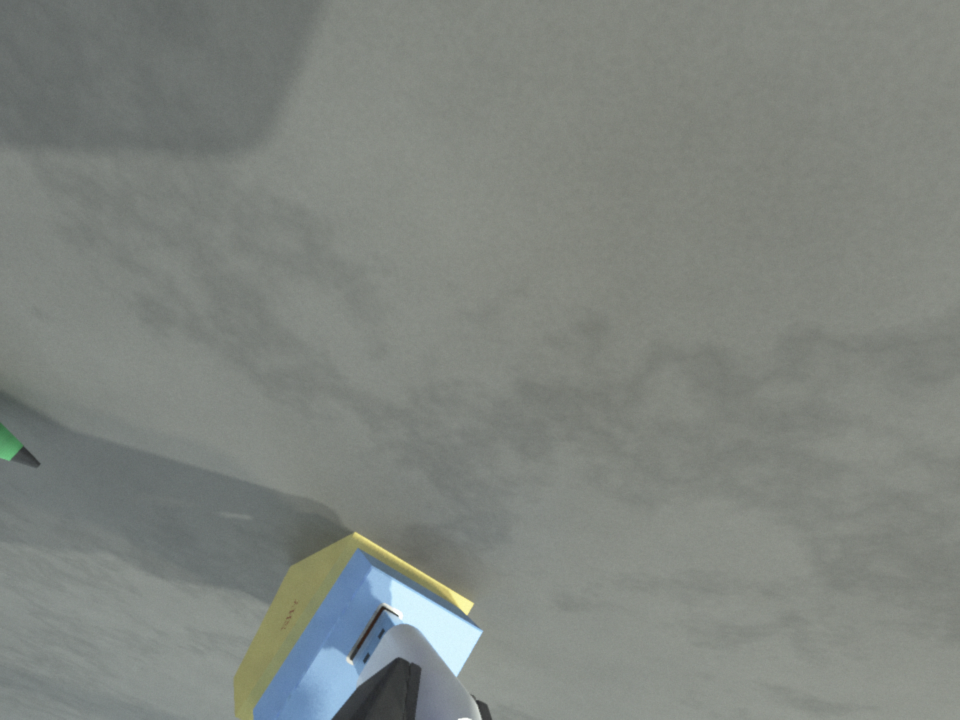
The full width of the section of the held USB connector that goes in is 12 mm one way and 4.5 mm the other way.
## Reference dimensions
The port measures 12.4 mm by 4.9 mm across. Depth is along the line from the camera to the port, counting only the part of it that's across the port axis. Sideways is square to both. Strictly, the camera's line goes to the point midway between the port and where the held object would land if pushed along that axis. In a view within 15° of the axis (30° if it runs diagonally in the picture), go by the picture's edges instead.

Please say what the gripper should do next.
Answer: It's lined up and straight, so push it straight in.
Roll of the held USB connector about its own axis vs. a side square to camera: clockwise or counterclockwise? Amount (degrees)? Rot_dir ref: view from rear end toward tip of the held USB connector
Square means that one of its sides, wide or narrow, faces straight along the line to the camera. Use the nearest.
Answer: Counterclockwise, 27 degrees
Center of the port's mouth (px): (374, 636)
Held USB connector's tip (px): (376, 639)
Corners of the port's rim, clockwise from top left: (382, 605), (400, 615), (367, 669), (348, 659)
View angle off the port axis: 26 degrees
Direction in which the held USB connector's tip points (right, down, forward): [-0.38, 0.02, 0.92]
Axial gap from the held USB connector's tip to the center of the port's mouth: 1.3 mm
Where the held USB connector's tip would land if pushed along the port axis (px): (375, 637)
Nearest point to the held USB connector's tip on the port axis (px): (376, 639)
